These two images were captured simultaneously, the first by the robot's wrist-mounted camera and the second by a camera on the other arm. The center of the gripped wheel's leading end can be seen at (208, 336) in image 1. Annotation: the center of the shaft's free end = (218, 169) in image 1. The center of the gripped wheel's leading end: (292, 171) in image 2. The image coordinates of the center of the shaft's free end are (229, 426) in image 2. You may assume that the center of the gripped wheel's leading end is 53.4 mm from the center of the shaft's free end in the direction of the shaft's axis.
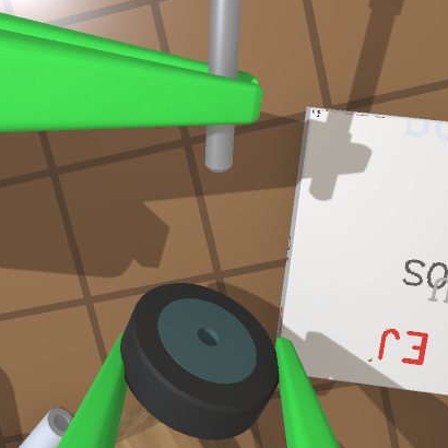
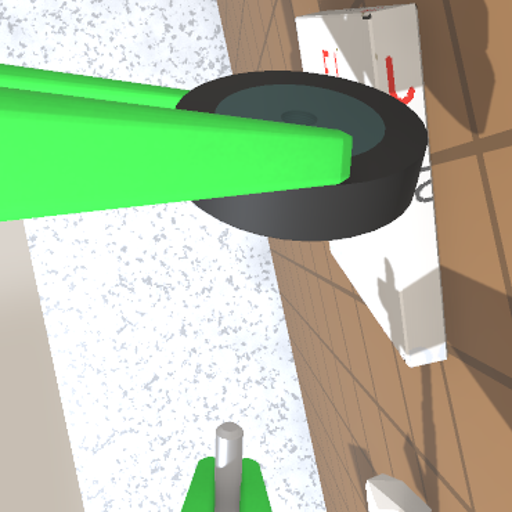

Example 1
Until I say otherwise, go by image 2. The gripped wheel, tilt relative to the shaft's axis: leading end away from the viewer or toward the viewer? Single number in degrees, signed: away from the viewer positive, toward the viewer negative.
20
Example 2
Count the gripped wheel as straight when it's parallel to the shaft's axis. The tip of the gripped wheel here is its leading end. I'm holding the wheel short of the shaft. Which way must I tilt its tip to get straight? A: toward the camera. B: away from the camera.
A
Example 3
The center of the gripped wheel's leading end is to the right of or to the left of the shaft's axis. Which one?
right
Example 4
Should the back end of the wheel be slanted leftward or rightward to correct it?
It should be slanted leftward.
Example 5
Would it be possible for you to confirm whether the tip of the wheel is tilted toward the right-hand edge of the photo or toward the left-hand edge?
It is tilted toward the left-hand edge.
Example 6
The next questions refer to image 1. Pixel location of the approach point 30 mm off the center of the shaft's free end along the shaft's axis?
(213, 288)
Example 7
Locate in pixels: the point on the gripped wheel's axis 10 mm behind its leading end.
(194, 362)
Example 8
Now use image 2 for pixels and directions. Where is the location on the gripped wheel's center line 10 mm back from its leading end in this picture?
(298, 121)
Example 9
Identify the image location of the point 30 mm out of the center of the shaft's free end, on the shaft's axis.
(233, 289)
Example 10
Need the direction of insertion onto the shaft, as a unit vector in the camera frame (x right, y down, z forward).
[-0.03, 0.97, 0.25]
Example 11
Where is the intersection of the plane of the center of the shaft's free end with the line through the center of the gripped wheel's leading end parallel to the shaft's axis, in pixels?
(278, 428)
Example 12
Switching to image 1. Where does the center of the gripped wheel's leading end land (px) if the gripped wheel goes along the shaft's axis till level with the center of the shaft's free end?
(216, 152)
